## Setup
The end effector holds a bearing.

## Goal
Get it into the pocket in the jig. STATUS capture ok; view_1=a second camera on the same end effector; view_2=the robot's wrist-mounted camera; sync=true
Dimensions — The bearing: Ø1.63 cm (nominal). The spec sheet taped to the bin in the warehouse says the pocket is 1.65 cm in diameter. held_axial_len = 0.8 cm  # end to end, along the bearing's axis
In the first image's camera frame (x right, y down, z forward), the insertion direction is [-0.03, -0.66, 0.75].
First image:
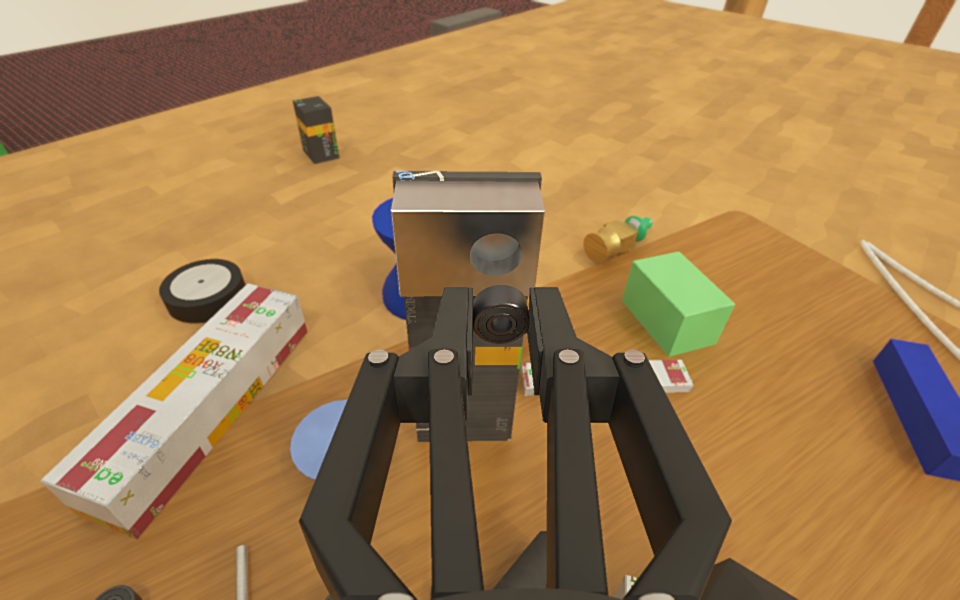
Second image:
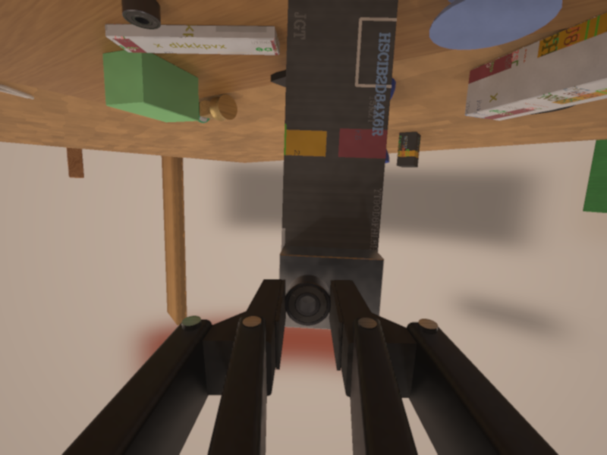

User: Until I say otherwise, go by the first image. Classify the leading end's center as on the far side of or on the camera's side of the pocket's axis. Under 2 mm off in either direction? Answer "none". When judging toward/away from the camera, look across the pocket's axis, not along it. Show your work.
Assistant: The first image: leading end at (499, 305), pocket at (496, 255)
The second image: leading end at (308, 295), pocket at (309, 294)
Let g be the gap along the axis, d the offset away from the first image's camera, and s the offset to the right in the first image
s ≈ -0.3 mm
In the first image it looks 15.0 mm out along the axis: 0.6 g + 0.8 d = 15.0
In the second image it looks 0.5 mm out along the axis: 0.37 g - 0.92 d + 0.12 s = 0.5
Solving: g = 16.8 mm, d = 6.2 mm
=> Far side
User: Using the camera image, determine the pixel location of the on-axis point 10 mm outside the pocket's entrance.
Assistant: (497, 275)
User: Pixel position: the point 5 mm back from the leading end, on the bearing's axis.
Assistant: (500, 317)
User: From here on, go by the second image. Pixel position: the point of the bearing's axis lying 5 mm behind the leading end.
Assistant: (307, 300)
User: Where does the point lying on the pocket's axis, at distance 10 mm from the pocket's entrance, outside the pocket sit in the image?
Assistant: (309, 303)
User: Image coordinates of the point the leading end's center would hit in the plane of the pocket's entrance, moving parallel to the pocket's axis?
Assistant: (308, 280)
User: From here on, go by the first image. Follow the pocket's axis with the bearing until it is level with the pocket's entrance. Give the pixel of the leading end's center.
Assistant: (496, 270)
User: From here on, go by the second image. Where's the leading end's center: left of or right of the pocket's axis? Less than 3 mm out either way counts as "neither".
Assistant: neither
